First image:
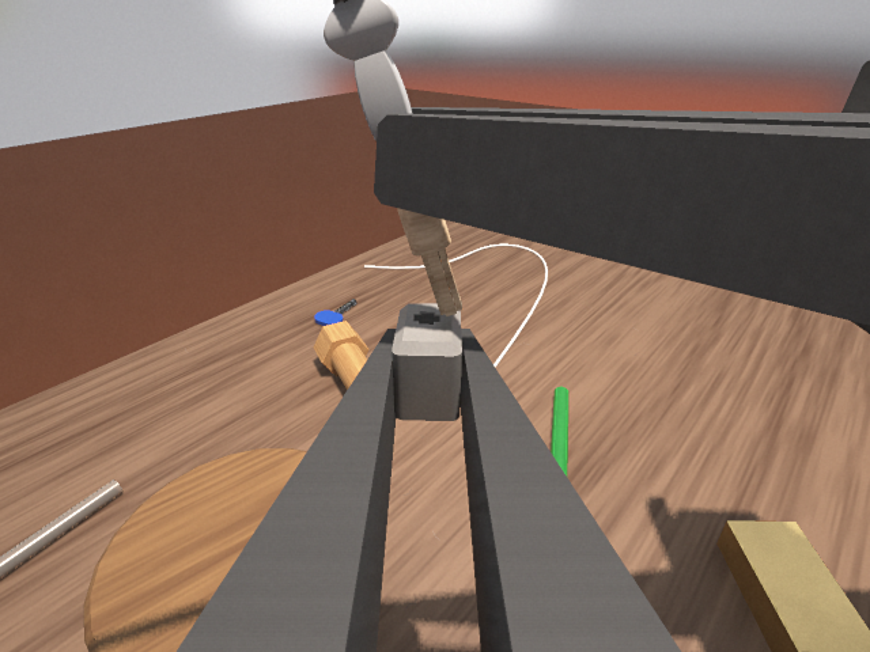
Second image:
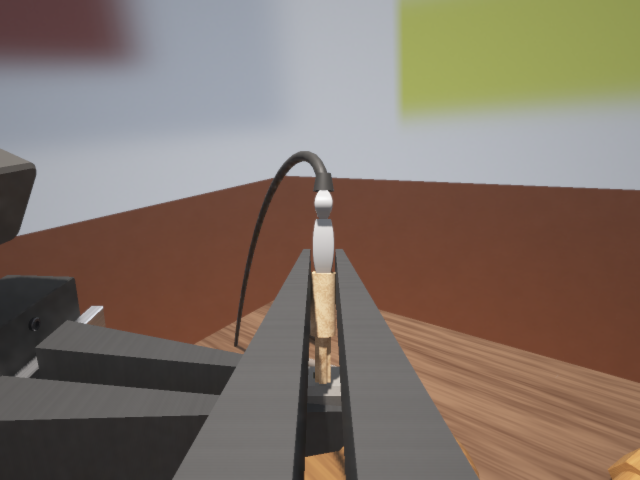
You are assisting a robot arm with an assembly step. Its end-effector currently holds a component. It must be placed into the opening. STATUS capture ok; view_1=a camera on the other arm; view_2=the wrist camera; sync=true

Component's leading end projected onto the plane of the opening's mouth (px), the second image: [322, 385]
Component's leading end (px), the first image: [451, 310]
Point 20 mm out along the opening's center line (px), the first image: [426, 235]
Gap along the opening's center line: 1.9 mm
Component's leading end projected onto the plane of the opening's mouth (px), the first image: [451, 317]
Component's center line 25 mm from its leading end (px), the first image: [419, 207]
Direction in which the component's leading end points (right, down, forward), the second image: [0.00, 1.00, 0.00]
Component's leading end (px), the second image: [322, 381]
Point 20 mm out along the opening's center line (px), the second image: [321, 325]
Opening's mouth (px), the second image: [321, 375]

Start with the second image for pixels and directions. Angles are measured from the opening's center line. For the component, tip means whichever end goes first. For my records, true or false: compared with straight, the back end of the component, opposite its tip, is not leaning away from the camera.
False

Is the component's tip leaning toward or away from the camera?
It's leaning toward the camera.
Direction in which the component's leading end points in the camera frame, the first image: [0.29, 0.86, 0.42]
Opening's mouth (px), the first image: [427, 317]

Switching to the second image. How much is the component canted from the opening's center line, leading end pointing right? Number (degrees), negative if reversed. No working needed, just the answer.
-0.6

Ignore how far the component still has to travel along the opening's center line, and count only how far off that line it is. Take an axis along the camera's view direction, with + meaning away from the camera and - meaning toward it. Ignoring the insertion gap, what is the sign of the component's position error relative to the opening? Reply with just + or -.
-

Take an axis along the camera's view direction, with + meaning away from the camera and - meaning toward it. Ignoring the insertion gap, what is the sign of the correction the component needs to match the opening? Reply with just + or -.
+

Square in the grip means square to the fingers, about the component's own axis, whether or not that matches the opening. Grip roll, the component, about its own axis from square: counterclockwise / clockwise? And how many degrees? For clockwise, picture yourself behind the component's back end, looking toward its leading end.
Counterclockwise, 0.2°
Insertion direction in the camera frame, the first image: [0.00, 0.89, 0.46]
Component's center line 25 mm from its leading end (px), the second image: [323, 307]
